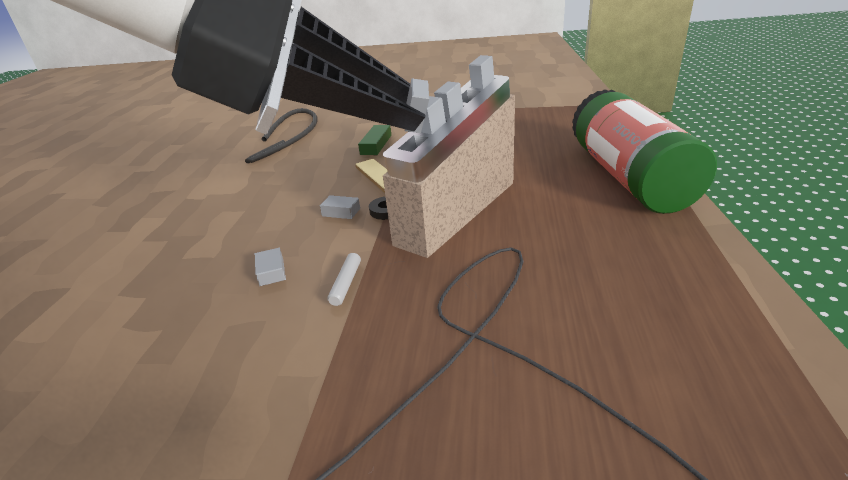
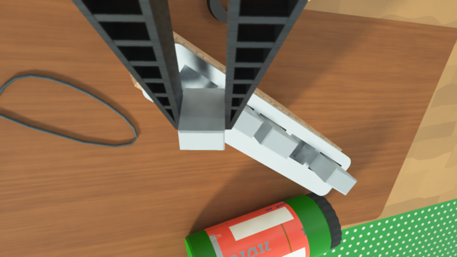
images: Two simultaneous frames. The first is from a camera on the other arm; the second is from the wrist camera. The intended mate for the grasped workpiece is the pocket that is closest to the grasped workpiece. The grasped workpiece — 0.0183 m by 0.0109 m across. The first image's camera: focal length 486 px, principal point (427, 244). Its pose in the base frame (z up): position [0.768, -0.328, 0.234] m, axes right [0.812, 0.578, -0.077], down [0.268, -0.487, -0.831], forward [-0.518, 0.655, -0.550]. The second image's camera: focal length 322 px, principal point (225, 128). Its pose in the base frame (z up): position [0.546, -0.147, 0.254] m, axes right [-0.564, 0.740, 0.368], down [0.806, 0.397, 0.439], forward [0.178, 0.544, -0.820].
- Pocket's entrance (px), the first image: (413, 143)
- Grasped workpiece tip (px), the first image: (412, 123)
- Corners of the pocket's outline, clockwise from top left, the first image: (397, 148), (414, 134), (428, 137), (412, 152)
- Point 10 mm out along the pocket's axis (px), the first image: (410, 130)
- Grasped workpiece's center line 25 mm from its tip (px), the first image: (419, 93)
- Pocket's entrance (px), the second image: (195, 86)
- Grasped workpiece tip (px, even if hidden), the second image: (204, 96)
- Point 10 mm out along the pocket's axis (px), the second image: (198, 91)
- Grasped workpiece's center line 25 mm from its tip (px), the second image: (202, 134)
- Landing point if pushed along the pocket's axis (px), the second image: (199, 89)
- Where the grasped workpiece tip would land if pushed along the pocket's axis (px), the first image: (415, 140)

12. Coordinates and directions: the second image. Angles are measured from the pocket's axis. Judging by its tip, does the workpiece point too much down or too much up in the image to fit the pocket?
up

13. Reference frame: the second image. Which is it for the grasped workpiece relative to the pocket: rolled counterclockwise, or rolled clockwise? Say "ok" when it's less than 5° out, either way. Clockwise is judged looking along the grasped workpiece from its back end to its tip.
Counterclockwise

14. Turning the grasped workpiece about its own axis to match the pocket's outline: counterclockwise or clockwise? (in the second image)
Clockwise

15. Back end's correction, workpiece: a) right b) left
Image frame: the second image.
a

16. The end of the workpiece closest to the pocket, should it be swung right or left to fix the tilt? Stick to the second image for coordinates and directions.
It should be swung left.

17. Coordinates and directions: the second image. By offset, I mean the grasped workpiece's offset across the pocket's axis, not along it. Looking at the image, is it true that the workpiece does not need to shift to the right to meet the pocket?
Yes

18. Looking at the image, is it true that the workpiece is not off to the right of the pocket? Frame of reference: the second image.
No

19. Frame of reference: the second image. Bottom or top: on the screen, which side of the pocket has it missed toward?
bottom

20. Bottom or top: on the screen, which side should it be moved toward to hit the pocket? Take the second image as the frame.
top

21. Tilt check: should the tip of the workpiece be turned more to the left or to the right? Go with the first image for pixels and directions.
right

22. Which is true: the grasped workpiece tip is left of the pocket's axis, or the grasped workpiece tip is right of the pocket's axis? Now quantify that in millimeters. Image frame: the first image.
Right, 2.2 mm

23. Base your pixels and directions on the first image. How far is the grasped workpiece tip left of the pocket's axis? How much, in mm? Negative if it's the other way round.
-2.2
